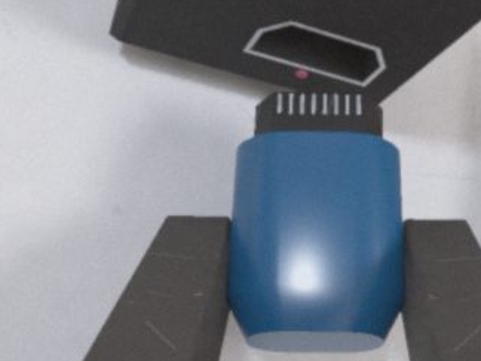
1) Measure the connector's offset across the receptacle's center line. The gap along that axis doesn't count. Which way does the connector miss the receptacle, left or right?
right

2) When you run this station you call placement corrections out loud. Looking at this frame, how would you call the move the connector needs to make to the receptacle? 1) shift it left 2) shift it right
1

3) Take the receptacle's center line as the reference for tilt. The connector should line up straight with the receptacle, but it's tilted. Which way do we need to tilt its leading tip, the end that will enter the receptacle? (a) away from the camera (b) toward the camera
b

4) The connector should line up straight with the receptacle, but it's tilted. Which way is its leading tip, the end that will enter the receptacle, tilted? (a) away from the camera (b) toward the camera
a

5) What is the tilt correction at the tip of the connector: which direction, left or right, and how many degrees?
Right, 5°

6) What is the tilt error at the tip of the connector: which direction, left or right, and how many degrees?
Left, 5°

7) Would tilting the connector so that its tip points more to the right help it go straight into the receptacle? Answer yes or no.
yes

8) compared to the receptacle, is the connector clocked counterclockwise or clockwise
counterclockwise
